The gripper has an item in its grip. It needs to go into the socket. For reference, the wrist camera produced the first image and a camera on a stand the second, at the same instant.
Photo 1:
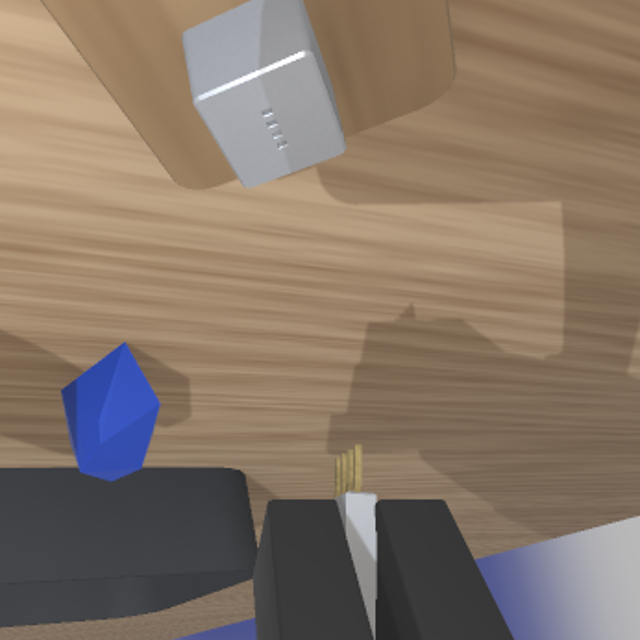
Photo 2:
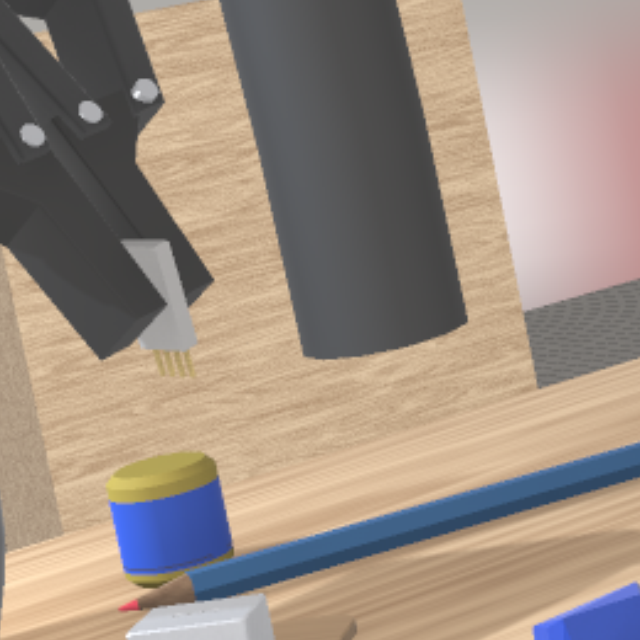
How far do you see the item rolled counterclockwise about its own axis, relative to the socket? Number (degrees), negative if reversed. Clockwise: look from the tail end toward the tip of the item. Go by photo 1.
-27
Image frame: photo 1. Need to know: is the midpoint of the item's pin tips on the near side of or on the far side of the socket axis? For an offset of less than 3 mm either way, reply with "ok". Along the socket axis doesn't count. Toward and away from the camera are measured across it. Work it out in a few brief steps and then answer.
Photo 1: tip at (347, 452), socket at (274, 129)
Photo 2: tip at (178, 376), socket at (196, 613)
Let g be the gap along the axis, d the offset away from photo 1's camera, and s the offset to the right in photo 1
s ≈ 0.7 mm
In photo 1 it looks 38.8 mm out along the axis: 0.81 g + 0.58 d = 38.8
In photo 2 it looks 5.6 mm across the axis (right is positive): 0.87 d + 0.49 s = 5.6
Solving: g = 43.6 mm, d = 6.0 mm
So: Far side
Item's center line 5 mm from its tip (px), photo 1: (347, 492)
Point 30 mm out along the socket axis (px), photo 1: (317, 336)
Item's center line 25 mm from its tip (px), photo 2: (140, 247)
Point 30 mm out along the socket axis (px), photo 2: (162, 453)
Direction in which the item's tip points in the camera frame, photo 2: [0.24, 0.93, 0.28]
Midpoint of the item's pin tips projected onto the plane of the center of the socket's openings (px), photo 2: (227, 609)
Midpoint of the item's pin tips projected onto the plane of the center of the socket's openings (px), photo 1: (285, 153)
